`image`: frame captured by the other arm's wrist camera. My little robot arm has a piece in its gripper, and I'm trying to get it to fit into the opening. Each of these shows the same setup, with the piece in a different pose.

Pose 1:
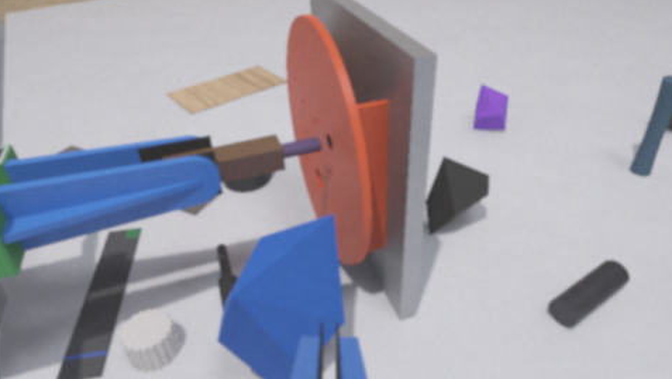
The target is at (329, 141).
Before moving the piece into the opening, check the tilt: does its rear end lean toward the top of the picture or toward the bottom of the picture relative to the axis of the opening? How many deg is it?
0 degrees

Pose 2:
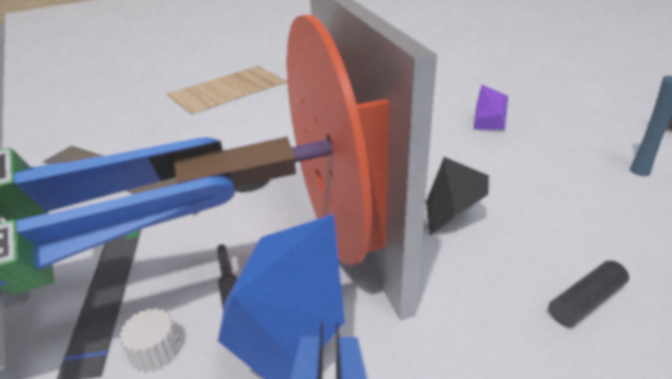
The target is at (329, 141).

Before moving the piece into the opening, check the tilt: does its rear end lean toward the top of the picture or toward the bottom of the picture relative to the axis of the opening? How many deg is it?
0 degrees

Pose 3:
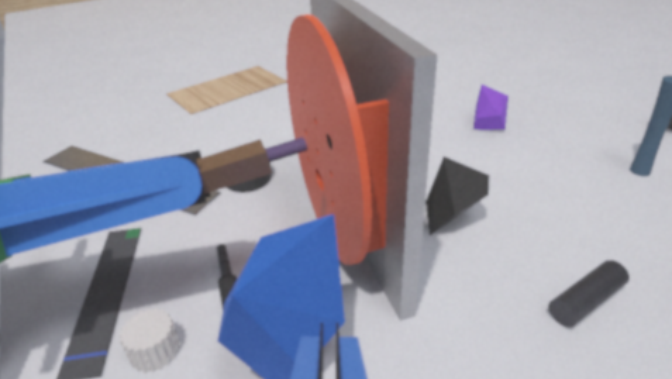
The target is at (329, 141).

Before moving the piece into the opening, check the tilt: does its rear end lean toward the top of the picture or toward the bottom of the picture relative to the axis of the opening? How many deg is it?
down, 6 degrees

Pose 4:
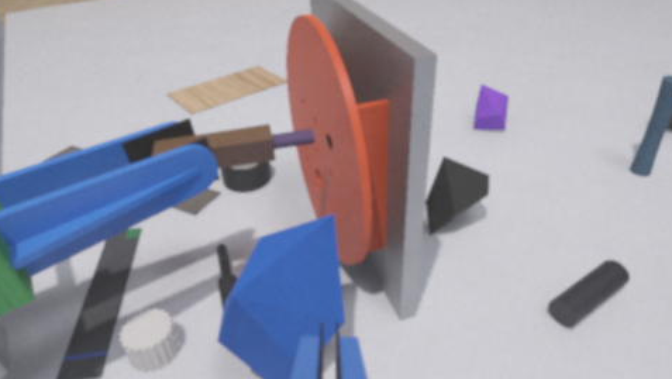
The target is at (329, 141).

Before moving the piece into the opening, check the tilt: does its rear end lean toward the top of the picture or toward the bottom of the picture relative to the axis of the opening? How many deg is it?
up, 3 degrees

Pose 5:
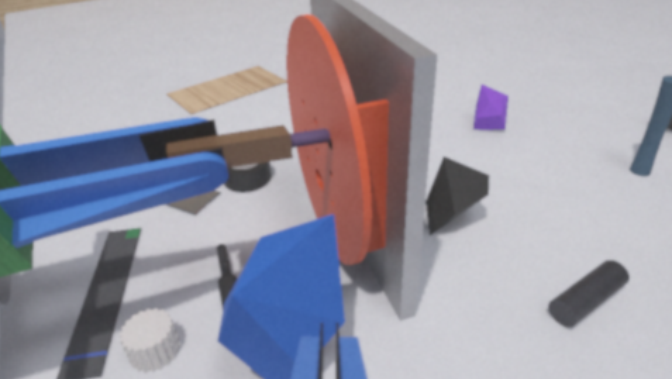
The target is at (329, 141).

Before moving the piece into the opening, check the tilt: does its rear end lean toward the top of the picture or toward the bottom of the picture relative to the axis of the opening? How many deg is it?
up, 3 degrees

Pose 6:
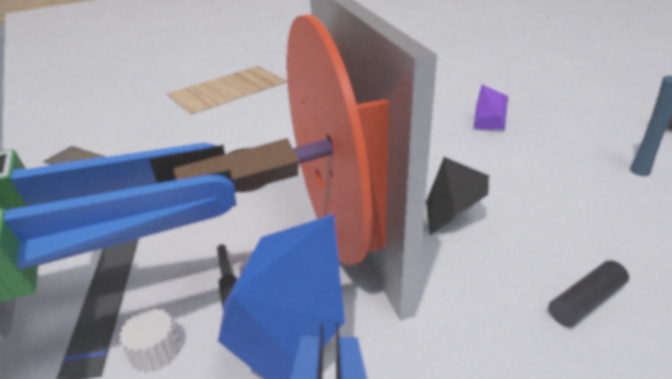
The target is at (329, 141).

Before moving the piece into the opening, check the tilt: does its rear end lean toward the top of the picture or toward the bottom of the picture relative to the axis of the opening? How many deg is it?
down, 3 degrees

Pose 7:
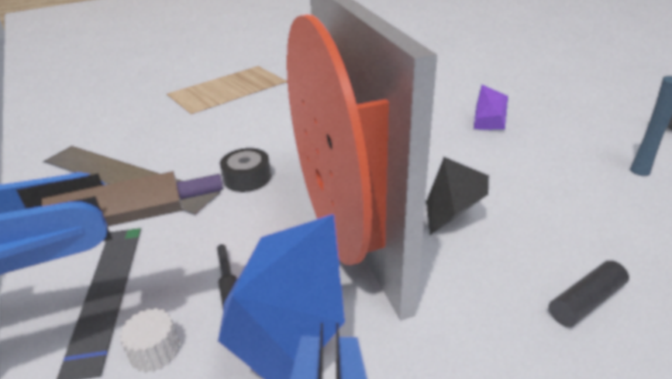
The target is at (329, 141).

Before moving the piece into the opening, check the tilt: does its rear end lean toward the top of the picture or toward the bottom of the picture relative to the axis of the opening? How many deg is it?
0 degrees

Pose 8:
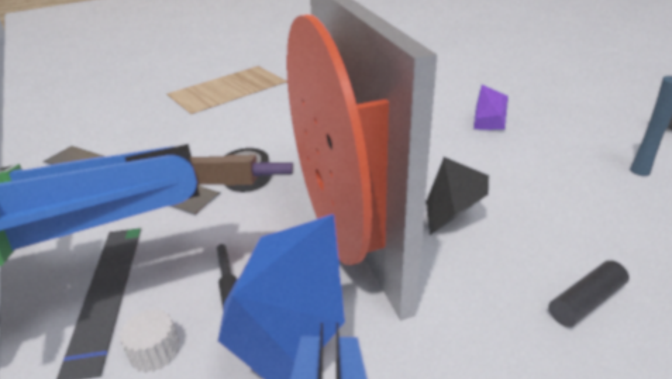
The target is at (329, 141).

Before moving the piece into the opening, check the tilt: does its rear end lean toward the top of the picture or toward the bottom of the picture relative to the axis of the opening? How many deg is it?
up, 11 degrees
